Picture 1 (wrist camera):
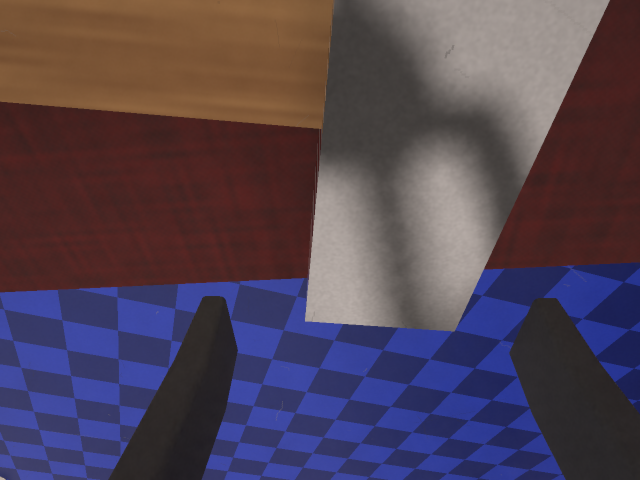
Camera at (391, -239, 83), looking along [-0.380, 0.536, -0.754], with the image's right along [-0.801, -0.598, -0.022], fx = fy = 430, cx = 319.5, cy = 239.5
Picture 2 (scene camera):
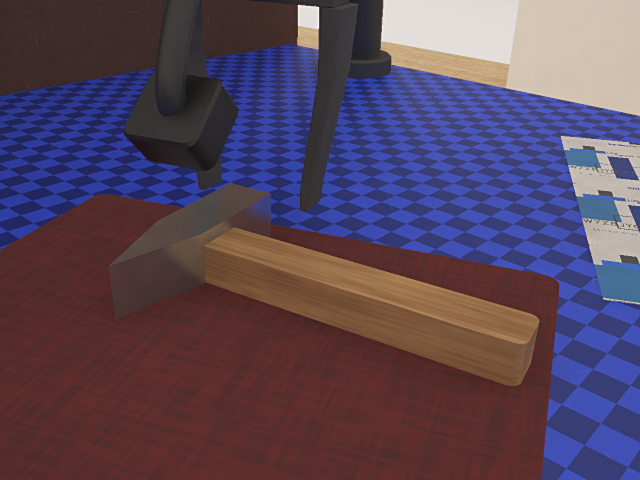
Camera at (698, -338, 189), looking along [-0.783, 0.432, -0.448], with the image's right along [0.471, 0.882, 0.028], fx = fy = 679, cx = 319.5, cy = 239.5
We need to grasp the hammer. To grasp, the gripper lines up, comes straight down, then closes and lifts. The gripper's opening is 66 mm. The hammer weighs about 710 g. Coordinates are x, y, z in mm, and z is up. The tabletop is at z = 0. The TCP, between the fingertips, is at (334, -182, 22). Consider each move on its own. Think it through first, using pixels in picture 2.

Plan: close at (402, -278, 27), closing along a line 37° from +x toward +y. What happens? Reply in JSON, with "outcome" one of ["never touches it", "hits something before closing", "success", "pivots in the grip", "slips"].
Open fingertips: (79, 250) and (188, 281)
Their height above the table: 27 mm
Way in: clear.
The fingers overlap it by 3 mm from their tips.
Width at the pads: 10 mm
Once gripped, the pads press on it about 15° from head-on.
Weight: about 710 g
Center of mass: (215, 243), 59 mm horizontally from the middle of where it's gripped
That's more twist than the pads can resist.
Answer: {"outcome": "pivots in the grip"}

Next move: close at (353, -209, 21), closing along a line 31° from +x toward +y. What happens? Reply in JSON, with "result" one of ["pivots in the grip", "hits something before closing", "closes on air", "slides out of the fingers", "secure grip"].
Open fingertips: (186, 201) and (276, 227)
Their height above the table: 21 mm
Way in: clear.
The fingers overlap it by 9 mm from their tips.
Width at the pads: 29 mm
Once gripped, the pads press on it head-on.
Weight: about 710 g
Center of mass: (215, 243), 27 mm horizontally from the middle of where it's gripped
The pads can hold that.
Answer: {"result": "secure grip"}
